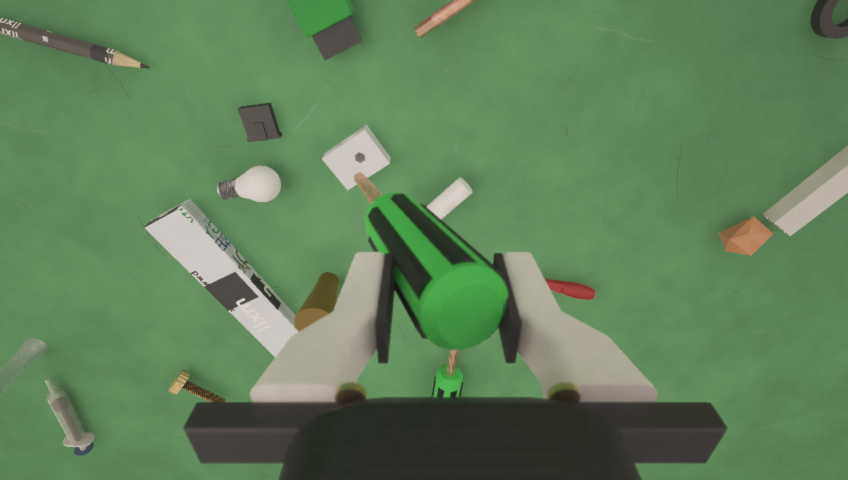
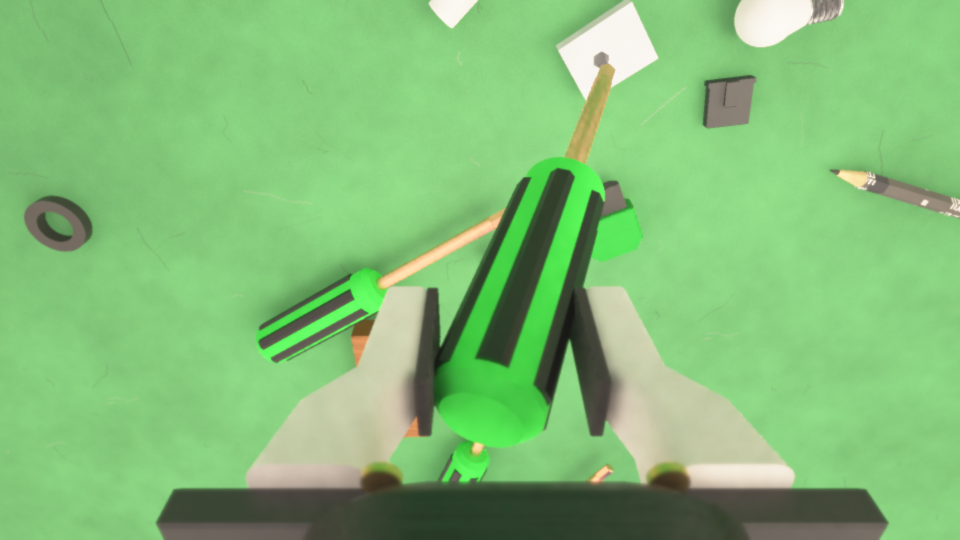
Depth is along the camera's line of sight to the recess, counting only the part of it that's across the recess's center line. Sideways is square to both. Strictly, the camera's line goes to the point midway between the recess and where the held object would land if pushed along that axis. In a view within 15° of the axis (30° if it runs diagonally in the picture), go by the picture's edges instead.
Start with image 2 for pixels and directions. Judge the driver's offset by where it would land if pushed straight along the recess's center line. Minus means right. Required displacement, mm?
-2.7 mm
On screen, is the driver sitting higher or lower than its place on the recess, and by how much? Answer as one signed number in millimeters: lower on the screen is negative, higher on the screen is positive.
+1.5 mm
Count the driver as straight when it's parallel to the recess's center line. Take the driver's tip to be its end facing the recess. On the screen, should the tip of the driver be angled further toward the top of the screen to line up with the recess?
No
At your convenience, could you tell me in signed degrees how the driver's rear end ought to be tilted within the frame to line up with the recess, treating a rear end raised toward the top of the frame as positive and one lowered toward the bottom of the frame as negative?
+11°
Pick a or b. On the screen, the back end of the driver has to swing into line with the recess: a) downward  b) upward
b
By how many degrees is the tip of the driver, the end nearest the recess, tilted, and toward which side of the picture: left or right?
18° to the right
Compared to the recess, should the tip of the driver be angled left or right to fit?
Left.
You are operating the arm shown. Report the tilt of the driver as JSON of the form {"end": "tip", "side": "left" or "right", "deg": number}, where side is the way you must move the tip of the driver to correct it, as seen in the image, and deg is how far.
{"end": "tip", "side": "left", "deg": 18}
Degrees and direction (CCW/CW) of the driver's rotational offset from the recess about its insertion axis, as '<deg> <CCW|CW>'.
14 CW
